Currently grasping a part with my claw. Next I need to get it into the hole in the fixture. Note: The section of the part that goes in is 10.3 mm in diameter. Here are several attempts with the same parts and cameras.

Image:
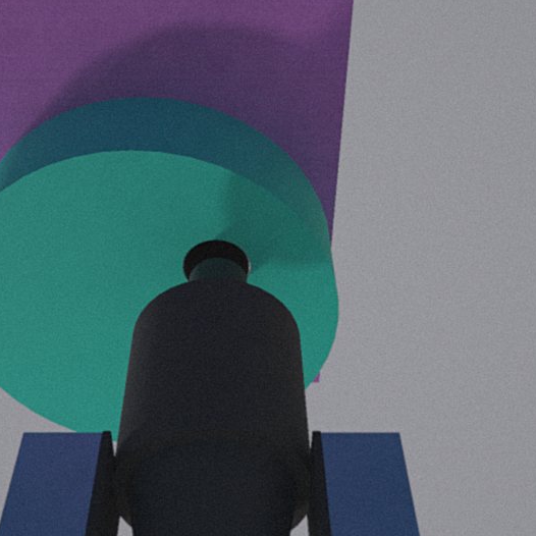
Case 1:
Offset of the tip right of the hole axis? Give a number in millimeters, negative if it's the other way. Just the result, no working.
0.4

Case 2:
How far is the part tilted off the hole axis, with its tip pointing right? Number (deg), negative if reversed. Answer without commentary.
0

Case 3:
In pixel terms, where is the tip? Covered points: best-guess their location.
(218, 279)

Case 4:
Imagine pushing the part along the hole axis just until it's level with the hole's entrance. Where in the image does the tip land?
(218, 267)

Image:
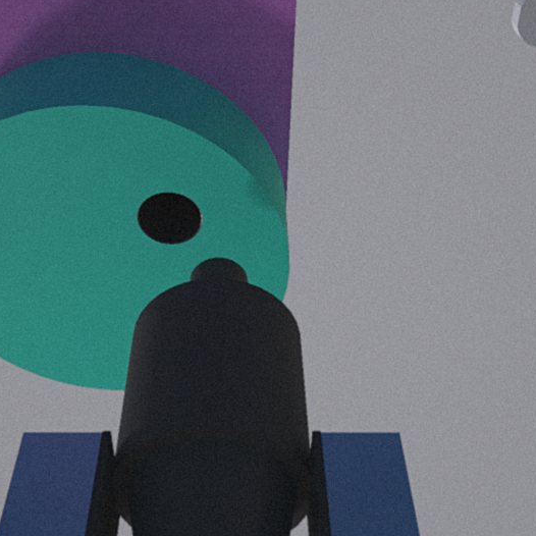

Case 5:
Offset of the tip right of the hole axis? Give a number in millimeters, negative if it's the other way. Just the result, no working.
9.6

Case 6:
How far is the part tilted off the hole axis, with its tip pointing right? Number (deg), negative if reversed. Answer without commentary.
0

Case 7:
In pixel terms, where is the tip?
(218, 279)

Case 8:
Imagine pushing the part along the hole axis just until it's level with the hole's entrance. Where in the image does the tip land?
(220, 229)

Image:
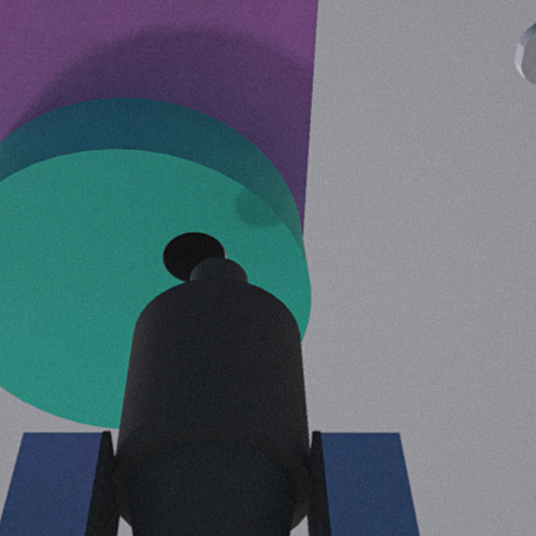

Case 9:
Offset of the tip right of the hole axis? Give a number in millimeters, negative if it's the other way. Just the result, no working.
4.4

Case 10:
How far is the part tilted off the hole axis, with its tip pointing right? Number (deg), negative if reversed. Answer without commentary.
2

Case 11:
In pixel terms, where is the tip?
(218, 279)

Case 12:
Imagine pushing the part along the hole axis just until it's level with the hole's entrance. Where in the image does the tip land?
(217, 241)

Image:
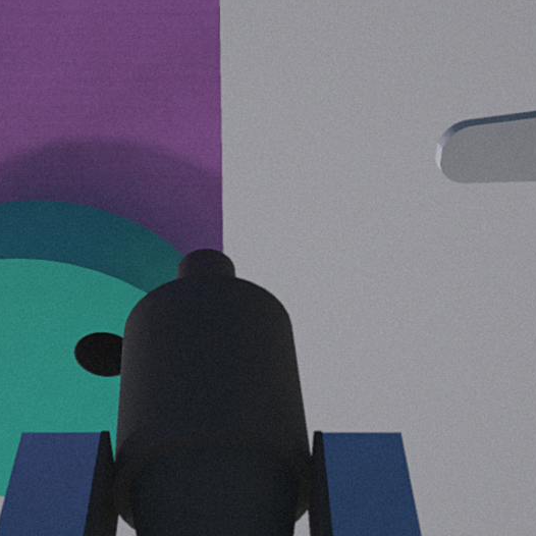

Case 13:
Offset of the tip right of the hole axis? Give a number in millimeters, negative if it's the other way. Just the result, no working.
16.6

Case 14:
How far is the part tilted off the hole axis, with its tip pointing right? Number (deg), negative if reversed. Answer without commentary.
-3

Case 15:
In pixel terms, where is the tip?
(206, 270)

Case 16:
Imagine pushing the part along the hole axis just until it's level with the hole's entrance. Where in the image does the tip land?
(206, 257)

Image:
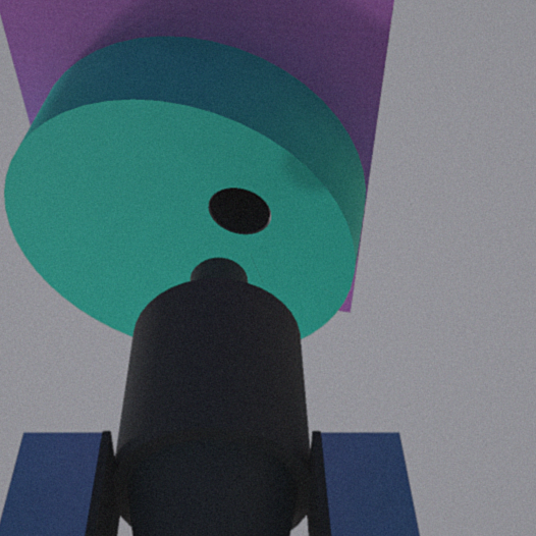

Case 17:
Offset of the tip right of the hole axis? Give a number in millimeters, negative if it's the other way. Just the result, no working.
-0.2

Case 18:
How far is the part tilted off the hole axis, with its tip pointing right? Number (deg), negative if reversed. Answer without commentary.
-9

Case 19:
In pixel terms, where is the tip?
(218, 279)

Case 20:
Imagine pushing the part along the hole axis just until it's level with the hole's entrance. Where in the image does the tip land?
(238, 211)

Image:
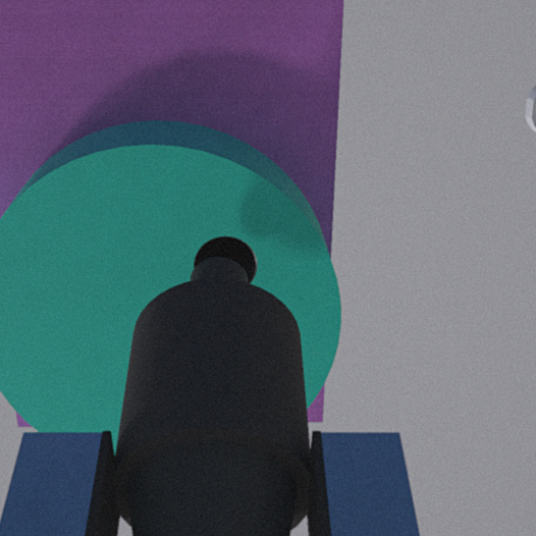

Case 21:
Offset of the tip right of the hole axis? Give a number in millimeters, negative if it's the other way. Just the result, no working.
-1.2

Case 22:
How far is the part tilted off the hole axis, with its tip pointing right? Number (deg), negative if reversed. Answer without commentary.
1

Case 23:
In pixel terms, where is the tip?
(218, 279)

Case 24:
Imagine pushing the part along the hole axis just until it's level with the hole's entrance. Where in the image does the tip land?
(218, 252)

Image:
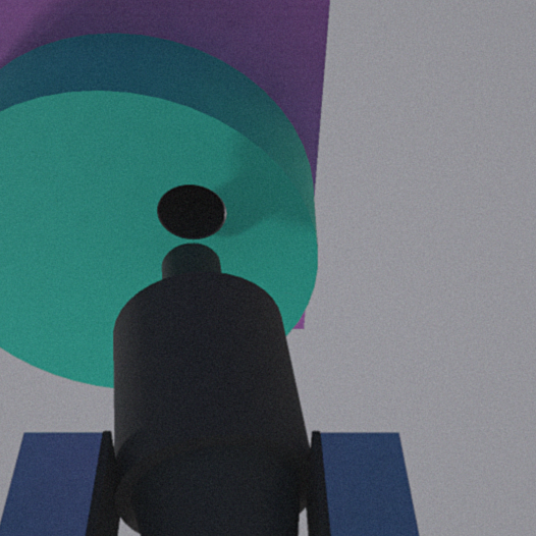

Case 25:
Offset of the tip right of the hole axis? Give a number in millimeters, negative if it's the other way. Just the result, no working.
0.7

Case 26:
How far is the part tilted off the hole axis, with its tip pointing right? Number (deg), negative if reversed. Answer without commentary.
-8

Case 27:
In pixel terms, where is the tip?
(190, 264)

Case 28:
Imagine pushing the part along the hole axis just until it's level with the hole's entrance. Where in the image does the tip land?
(193, 236)

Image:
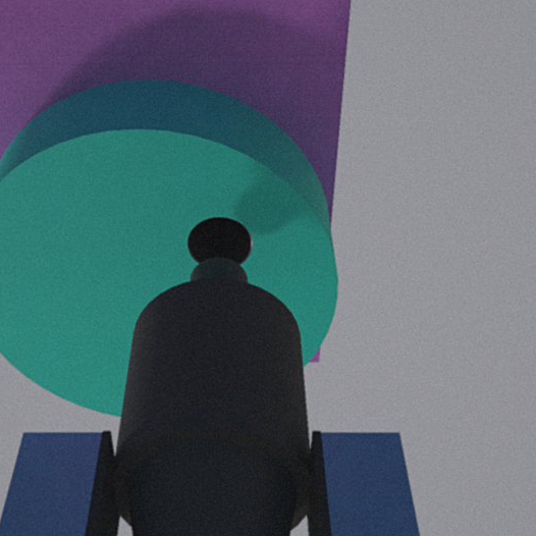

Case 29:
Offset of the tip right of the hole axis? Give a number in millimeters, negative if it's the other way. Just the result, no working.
0.0

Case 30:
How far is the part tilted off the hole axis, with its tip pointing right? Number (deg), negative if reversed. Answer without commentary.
0

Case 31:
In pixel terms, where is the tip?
(218, 279)

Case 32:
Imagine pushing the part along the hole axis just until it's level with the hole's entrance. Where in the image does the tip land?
(220, 244)
